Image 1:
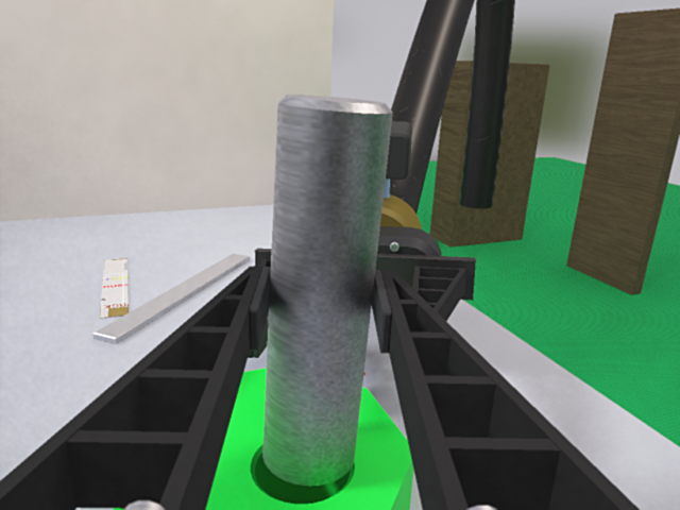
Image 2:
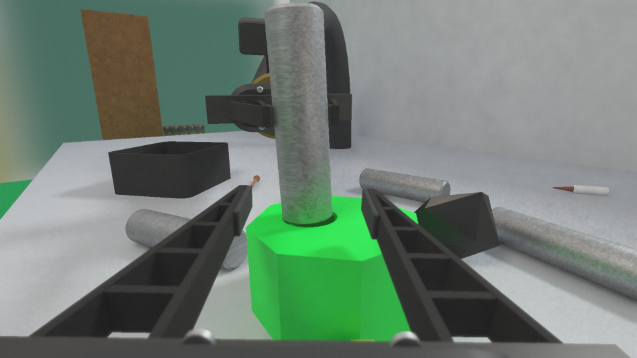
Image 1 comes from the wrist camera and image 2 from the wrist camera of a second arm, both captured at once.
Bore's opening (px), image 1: x=302, y=464
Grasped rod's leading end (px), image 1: x=308, y=457
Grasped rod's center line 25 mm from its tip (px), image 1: x=313, y=390
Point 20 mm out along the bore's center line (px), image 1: x=303, y=410
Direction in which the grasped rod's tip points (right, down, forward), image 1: [-0.08, 0.94, 0.32]
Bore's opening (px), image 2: x=309, y=216
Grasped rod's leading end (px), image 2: x=307, y=217
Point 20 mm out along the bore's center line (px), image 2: x=309, y=184
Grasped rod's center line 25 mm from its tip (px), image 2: x=304, y=175
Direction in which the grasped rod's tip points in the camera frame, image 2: [0.05, 0.96, 0.26]
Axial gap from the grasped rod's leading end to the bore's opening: 1 mm
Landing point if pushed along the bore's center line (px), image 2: x=307, y=218
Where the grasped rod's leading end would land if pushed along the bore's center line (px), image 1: x=308, y=459

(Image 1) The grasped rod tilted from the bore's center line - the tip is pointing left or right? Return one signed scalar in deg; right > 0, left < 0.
-3

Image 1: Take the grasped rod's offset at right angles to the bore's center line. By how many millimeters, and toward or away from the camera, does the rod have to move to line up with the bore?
2 mm toward the camera.

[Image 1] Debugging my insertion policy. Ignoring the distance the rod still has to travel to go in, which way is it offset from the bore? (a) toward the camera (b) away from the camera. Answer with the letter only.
b

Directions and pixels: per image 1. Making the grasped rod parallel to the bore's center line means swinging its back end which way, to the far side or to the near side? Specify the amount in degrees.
1° to the near side

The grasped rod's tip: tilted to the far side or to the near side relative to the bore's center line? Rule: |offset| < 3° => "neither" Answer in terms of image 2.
neither

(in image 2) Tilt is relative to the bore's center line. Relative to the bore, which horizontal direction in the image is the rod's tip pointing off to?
Right

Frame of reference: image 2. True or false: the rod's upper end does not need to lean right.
false
